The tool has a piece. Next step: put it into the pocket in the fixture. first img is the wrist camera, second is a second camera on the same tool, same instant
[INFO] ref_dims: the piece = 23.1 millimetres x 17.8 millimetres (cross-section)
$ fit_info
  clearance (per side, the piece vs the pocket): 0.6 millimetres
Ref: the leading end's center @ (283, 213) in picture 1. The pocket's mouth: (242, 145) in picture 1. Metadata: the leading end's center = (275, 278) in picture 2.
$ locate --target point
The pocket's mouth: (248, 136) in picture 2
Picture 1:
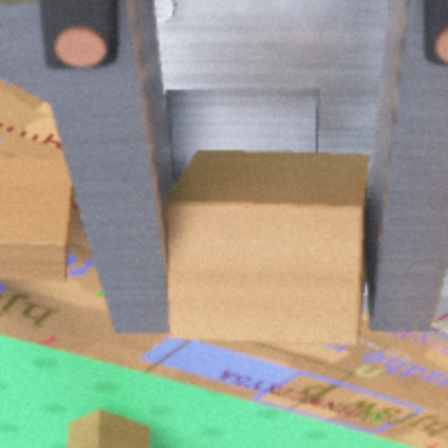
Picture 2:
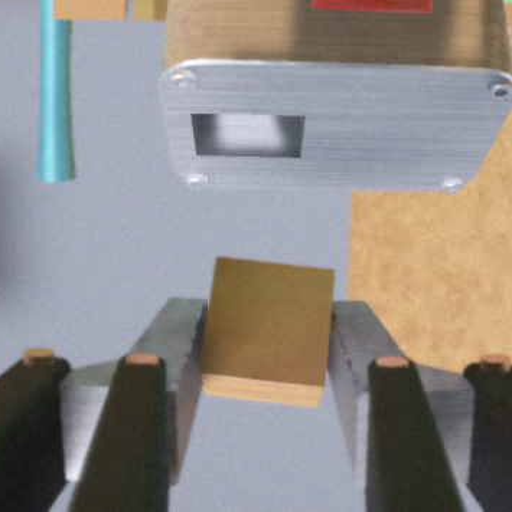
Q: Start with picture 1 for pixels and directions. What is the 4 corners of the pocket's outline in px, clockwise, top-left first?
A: (164, 89), (319, 88), (317, 200), (168, 200)
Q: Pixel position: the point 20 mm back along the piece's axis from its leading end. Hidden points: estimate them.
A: (266, 263)
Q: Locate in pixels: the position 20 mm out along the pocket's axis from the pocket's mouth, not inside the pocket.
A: (239, 183)
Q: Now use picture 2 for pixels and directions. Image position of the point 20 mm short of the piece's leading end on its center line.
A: (263, 372)
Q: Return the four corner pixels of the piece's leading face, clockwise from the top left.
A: (216, 255), (335, 268), (328, 298), (221, 286)
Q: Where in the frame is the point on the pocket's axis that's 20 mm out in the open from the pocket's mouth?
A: (245, 219)
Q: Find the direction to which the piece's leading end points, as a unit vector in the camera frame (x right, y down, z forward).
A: [0.08, -0.84, 0.54]
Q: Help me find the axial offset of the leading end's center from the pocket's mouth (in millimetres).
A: 33.0 mm
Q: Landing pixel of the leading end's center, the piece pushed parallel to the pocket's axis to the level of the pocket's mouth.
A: (276, 137)
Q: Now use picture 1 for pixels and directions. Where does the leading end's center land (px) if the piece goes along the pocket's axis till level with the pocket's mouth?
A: (281, 144)
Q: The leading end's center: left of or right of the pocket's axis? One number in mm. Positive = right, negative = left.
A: 6.3
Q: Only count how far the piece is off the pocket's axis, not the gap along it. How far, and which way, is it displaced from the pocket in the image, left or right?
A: 6.3 mm right
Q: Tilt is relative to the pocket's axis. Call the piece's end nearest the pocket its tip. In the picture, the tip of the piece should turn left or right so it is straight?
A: left
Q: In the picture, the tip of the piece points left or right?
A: right
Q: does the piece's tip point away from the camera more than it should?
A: yes
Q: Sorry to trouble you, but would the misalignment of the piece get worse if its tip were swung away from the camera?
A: Yes
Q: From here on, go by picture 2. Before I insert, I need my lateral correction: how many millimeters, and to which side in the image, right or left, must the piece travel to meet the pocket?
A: 6.3 mm, left
